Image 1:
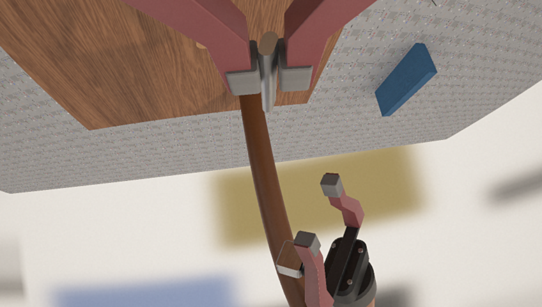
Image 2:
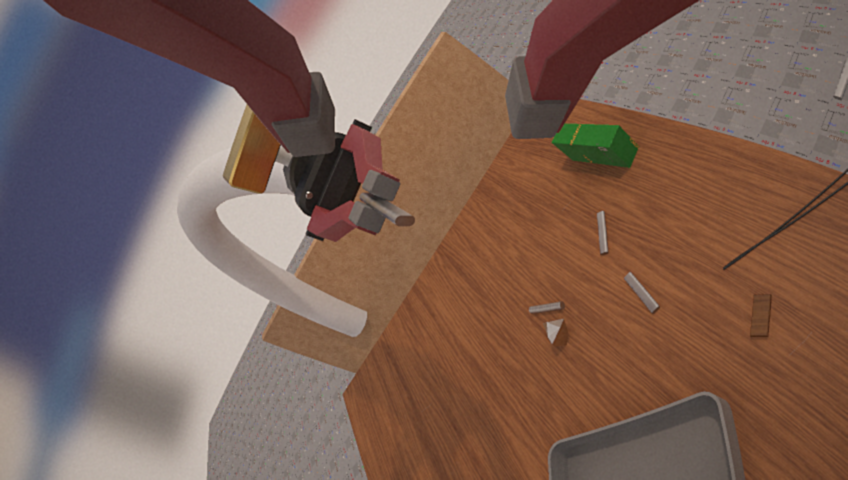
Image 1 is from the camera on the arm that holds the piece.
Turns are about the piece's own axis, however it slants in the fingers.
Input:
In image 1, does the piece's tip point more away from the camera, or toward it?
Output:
away
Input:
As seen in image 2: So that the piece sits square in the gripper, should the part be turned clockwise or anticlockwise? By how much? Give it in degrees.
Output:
21° clockwise
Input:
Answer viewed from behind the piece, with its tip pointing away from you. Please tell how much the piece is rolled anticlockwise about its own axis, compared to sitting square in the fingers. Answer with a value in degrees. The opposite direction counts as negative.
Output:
-21
